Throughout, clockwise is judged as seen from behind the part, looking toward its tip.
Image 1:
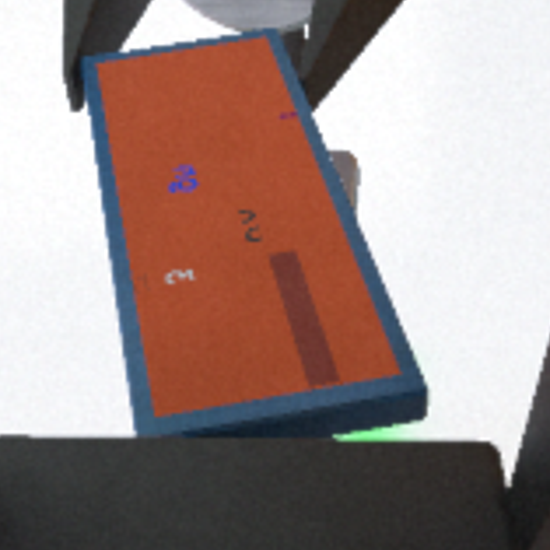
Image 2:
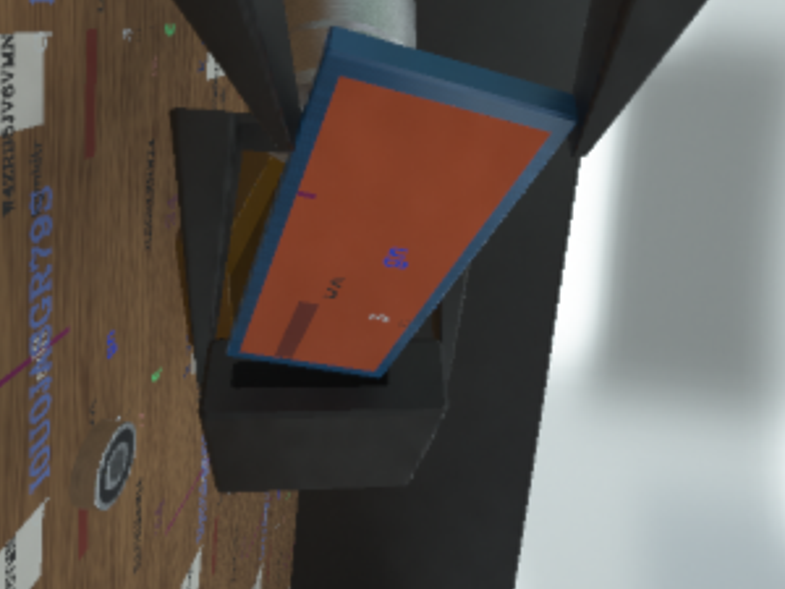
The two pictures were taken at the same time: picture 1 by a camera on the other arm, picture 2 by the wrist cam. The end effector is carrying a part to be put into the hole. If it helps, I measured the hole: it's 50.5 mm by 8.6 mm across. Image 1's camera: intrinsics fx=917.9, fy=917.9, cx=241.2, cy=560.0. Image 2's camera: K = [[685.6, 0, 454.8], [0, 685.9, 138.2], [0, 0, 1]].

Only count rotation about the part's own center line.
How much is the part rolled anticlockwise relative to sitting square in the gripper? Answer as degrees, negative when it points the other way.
0
